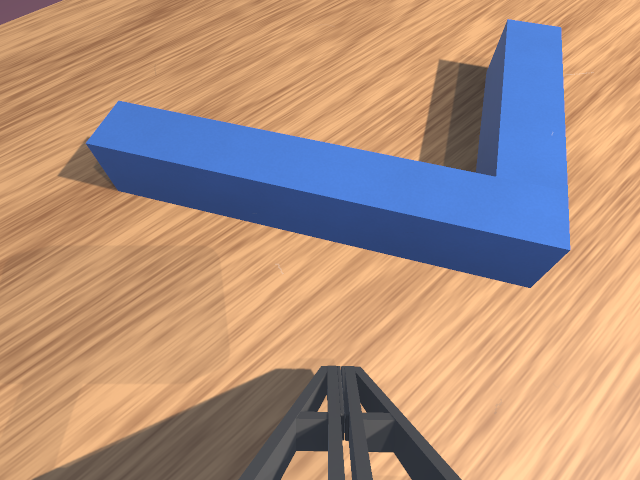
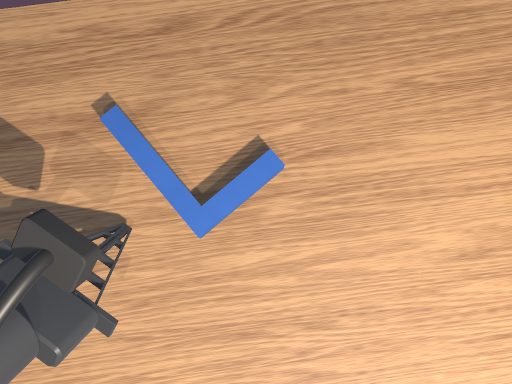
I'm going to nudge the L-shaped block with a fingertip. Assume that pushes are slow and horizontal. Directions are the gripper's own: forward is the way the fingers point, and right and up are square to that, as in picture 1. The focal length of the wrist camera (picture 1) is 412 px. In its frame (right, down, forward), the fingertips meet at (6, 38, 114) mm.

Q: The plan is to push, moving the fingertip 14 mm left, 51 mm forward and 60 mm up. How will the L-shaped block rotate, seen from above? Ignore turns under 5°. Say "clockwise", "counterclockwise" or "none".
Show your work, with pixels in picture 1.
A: The push goes from (340, 376) to (300, 161).
In picture 1, it goes mostly up.
The center of mass is at (396, 162).
The push's line passes left of the center of mass.
Pushing up, left of the center of mass, turns it clockwise.
Answer: clockwise

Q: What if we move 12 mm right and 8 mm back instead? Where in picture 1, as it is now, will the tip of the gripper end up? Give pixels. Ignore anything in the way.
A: (387, 393)
